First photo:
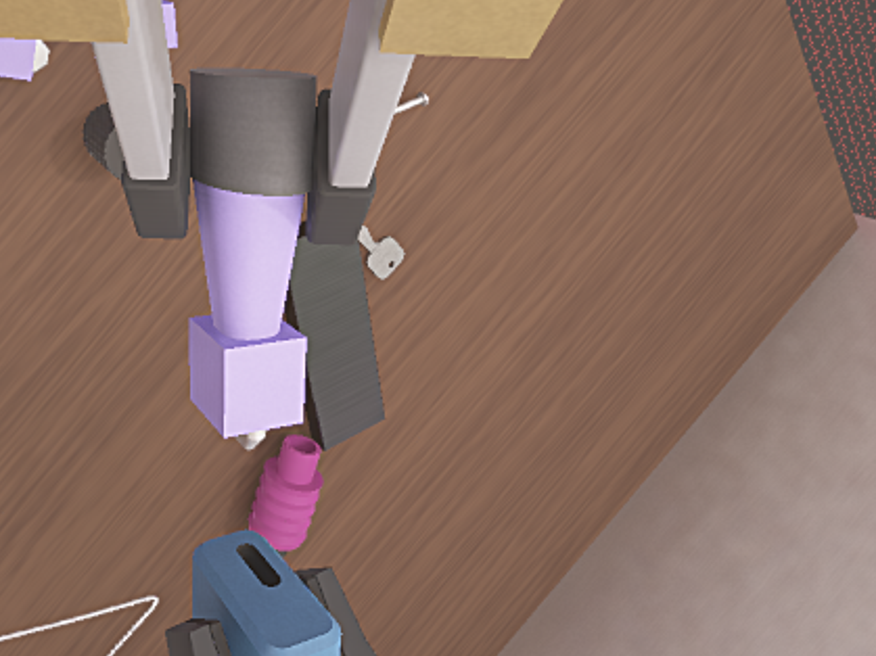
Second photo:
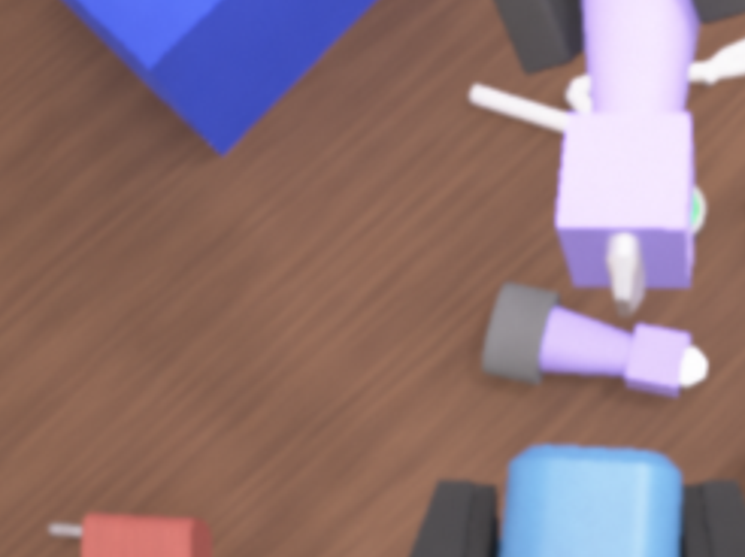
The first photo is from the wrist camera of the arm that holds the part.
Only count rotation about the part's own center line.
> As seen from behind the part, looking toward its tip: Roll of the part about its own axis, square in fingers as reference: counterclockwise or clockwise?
Counterclockwise
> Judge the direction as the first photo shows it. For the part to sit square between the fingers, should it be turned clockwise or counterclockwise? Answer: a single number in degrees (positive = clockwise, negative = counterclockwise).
24.5
